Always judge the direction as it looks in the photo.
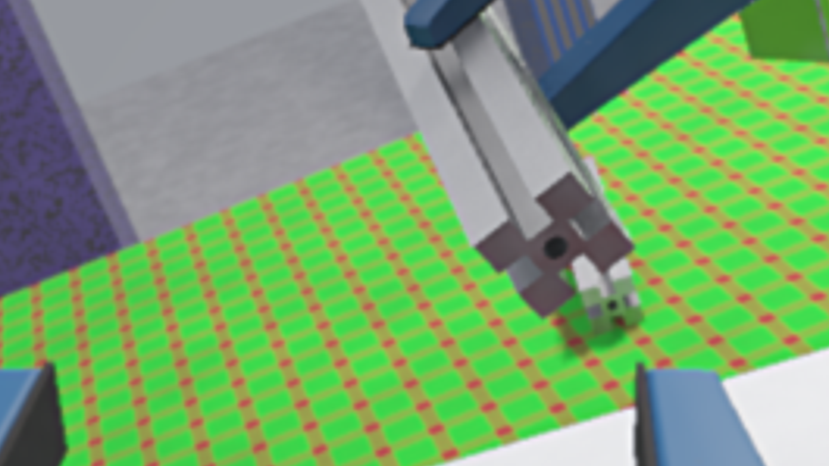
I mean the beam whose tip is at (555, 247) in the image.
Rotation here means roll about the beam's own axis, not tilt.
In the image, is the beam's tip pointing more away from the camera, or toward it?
toward

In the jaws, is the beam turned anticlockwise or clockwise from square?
anticlockwise
